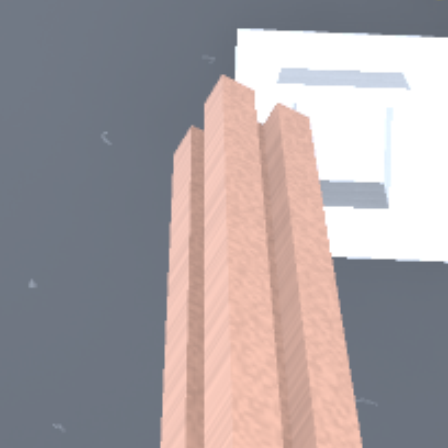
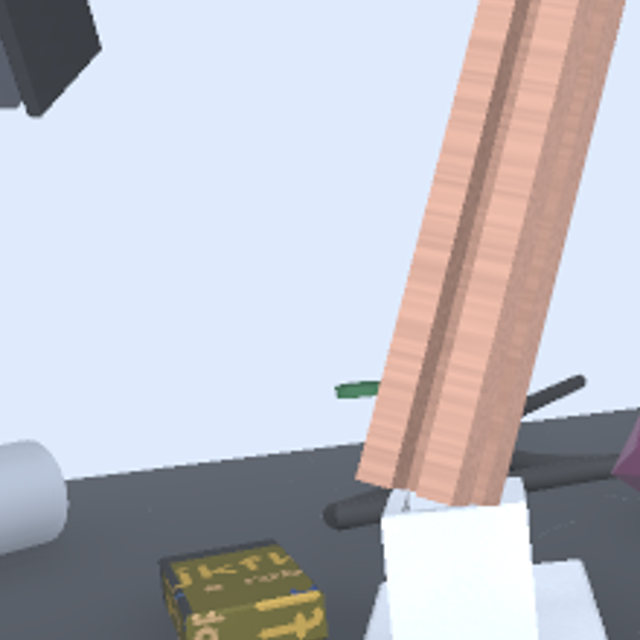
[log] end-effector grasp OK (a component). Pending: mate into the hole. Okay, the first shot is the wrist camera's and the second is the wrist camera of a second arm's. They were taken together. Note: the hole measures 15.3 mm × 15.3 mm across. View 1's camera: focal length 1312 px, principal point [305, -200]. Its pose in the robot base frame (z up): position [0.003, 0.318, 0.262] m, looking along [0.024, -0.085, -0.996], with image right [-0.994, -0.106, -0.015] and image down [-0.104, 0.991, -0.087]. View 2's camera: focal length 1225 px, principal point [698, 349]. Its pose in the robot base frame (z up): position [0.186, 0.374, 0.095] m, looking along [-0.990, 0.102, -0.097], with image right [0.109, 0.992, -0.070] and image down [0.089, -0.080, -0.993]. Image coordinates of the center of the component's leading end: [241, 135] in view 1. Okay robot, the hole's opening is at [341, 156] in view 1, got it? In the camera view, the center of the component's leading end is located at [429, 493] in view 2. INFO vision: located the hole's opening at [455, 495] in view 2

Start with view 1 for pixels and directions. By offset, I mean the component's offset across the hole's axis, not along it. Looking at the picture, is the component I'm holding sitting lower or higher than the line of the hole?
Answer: higher

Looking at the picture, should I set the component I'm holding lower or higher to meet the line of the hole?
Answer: lower

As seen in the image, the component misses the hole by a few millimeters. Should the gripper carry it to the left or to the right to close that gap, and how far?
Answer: To the right, 15 mm

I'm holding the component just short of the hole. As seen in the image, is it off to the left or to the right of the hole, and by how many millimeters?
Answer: To the left, 15 mm

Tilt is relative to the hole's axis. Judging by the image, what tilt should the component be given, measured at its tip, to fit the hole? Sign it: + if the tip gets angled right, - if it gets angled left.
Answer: 5°

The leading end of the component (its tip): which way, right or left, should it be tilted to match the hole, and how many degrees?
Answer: Right, 5°

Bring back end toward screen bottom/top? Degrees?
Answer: Toward screen top, 19°

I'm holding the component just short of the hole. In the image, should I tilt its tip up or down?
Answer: Down

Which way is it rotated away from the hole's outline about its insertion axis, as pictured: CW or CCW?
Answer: CW

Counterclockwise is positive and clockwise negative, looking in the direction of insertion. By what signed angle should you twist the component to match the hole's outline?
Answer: +27°

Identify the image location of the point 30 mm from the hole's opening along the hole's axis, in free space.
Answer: [344, 198]

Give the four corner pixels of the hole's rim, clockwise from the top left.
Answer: [293, 103], [393, 107], [389, 209], [289, 205]

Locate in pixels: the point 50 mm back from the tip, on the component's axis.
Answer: [253, 351]

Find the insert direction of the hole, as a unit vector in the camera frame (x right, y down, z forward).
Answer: [0.02, 0.09, 1.00]

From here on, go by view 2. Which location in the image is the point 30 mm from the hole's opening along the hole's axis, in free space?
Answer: [438, 301]

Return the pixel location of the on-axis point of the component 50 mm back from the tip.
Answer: [515, 153]

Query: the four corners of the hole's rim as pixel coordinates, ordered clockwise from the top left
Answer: [407, 490], [504, 480], [506, 500], [401, 511]

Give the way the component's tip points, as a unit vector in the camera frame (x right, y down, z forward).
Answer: [-0.23, 0.97, -0.06]

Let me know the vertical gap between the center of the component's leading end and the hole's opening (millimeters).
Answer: 4 mm

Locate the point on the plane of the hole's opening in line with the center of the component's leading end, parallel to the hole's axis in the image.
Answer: [431, 519]

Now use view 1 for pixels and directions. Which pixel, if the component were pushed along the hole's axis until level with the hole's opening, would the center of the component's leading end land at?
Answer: [243, 131]

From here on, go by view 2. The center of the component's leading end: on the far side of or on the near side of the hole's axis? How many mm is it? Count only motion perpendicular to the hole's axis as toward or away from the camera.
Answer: near side, 15 mm
